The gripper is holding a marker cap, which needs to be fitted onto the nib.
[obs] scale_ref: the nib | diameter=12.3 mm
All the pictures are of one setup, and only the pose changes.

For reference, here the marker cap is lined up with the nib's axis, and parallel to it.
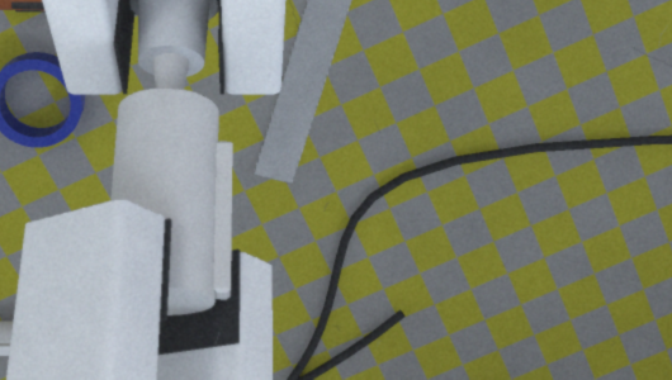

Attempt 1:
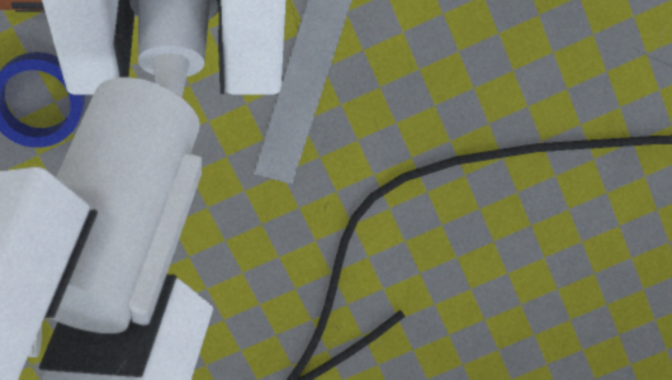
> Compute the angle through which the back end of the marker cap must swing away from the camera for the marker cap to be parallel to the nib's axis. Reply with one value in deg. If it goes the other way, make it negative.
+5

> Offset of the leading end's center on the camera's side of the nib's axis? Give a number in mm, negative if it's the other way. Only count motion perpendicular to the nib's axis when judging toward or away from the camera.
+12

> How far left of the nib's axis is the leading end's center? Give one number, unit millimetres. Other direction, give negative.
+3

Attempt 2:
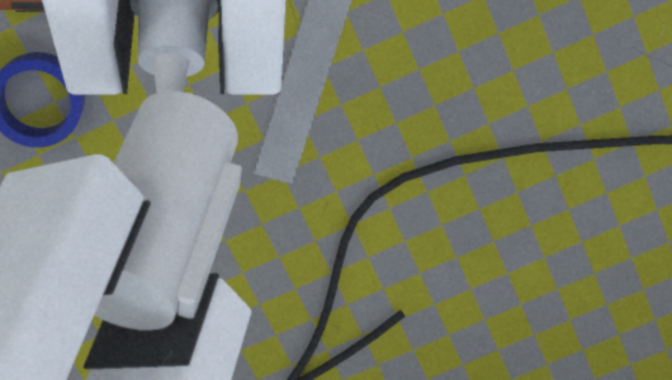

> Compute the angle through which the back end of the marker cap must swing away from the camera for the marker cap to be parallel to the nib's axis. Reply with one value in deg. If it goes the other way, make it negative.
+13

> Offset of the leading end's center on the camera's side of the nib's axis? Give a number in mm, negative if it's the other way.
+4

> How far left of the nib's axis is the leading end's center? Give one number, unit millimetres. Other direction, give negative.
-3

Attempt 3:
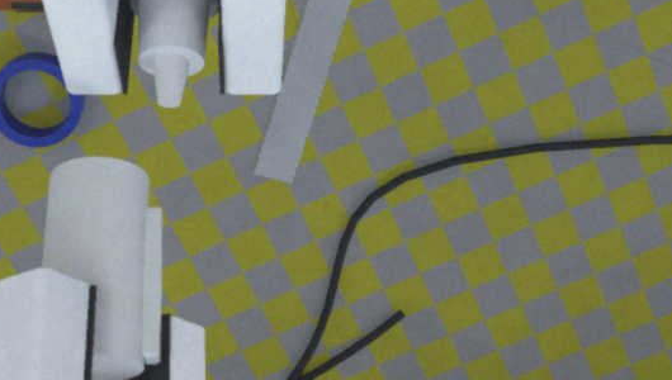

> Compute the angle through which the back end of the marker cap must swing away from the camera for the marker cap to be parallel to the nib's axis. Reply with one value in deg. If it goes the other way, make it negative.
+4

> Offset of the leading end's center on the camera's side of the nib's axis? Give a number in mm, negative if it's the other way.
-10

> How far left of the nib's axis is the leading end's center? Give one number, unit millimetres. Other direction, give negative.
+10

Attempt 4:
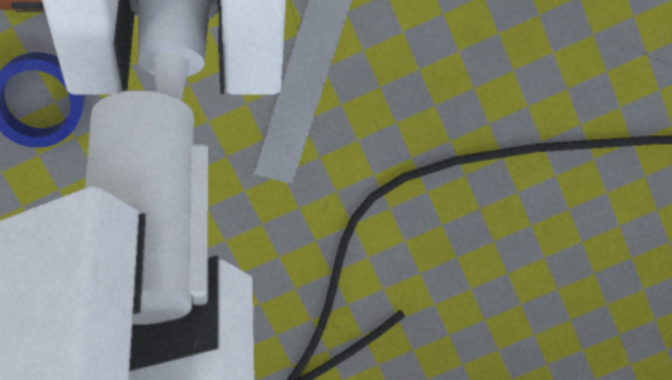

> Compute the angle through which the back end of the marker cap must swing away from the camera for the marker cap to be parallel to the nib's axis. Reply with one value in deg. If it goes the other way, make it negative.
+3

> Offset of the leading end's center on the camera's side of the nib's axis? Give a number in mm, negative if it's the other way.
+1

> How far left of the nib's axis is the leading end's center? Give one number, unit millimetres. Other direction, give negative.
+4

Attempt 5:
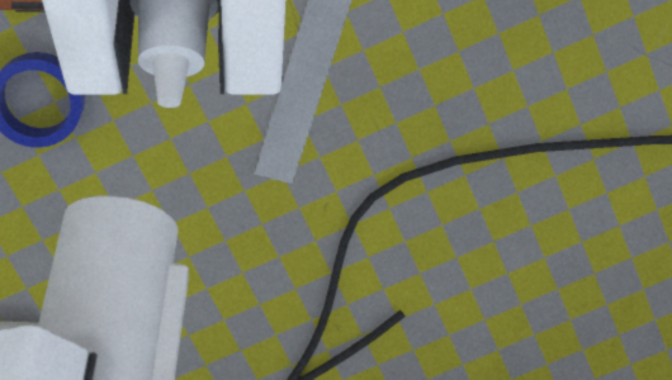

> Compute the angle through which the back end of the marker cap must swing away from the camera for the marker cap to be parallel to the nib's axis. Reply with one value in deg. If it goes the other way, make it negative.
+6

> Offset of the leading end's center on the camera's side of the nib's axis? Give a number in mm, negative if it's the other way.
+8

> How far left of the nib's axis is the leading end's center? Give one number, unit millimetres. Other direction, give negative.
+6

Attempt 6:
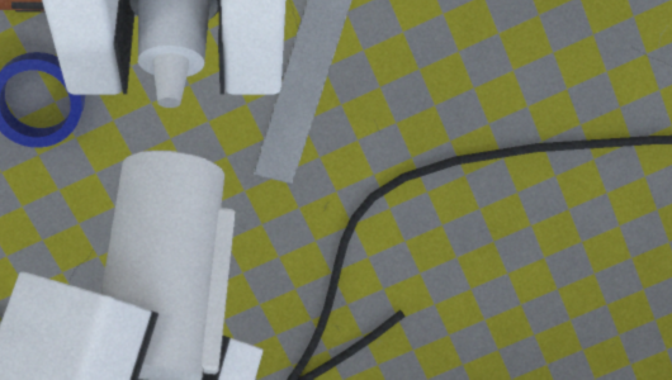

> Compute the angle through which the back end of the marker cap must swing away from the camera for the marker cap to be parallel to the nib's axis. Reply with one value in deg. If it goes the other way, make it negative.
-3

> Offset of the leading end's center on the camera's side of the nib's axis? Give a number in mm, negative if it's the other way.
-1

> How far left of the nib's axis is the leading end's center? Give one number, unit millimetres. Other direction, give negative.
-1

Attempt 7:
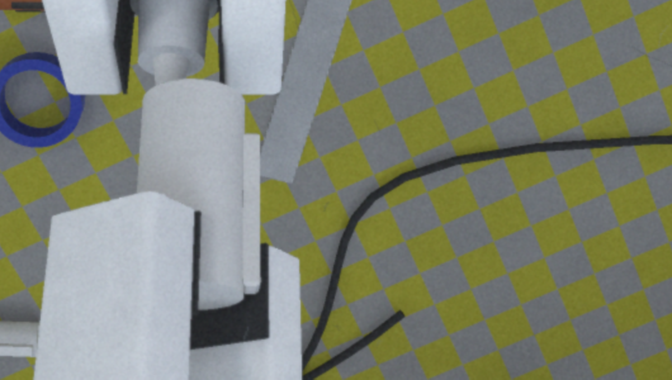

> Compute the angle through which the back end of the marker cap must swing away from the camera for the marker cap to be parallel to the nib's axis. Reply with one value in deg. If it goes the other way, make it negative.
0

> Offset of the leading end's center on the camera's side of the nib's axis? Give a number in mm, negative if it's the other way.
+3

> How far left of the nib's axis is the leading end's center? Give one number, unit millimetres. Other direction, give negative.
-4
